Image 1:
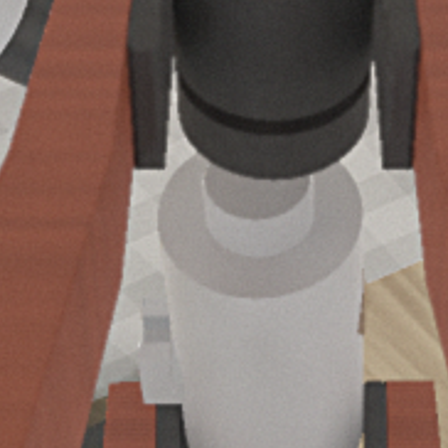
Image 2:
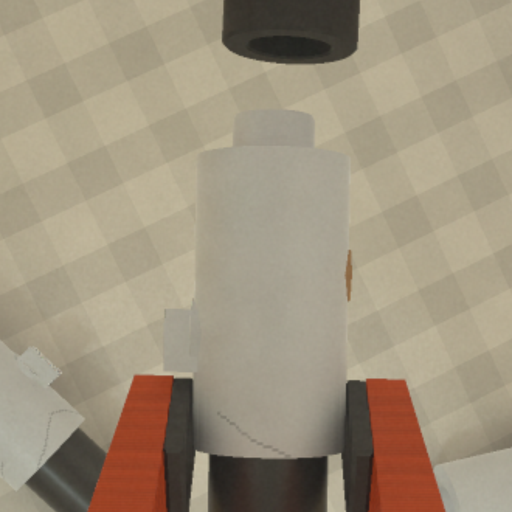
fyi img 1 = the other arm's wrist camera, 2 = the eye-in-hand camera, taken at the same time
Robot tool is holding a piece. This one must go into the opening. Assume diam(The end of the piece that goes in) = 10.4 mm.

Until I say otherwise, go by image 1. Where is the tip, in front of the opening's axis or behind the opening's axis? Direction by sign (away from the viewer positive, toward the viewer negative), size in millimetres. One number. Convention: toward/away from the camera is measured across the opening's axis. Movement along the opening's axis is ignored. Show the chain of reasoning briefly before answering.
Image 1: tip at (257, 177), opening at (273, 107)
Image 2: tip at (274, 116), opening at (289, 48)
Let g be the gap along the axis, d the offset away from image 1's camera, and s the offset to the right in image 1
s ≈ -1.5 mm
In image 1 it looks 6.4 mm out along the axis: 0.66 g - 0.75 d - 0.01 s = 6.4
In image 2 it looks 8.4 mm out along the axis: 0.97 g + 0.25 d + 0.01 s = 8.4
Solving: g = 8.9 mm, d = -0.7 mm
Answer: -0.7
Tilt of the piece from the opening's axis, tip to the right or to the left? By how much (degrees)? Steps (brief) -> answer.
Tip at (257, 177)
30 mm back along its center line: (270, 358)
If it were straight, that would be at (259, 358)
The difference has a component of 10.6 px to the right
At about 9.51 px/mm, that's 10.6 / 9.51 = 1.1 mm
Its tail end leans asin(1.1 / 30) = 2° that way, so its tip points to the left
Answer: 2° left
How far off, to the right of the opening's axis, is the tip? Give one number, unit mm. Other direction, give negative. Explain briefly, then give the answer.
Tip at (257, 177), opening at (273, 107)
Gap along the axis ≈ 8.9 mm
Pushed straight in, it lands at (256, 113)
Its miss has a component of 16.8 px to the left
Scale that way ≈ 11.16 px/mm
Offset = 16.8 / 11.16 = 1.5 mm
Answer: -1.5
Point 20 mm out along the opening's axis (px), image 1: (273, 243)
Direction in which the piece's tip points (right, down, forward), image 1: [-0.04, -0.74, -0.67]
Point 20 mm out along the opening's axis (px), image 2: (280, 206)
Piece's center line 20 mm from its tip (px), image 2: (271, 275)
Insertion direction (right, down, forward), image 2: [0.05, -1.00, -0.04]
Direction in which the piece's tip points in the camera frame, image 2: [0.02, -1.00, -0.04]
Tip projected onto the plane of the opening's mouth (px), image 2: (277, 45)
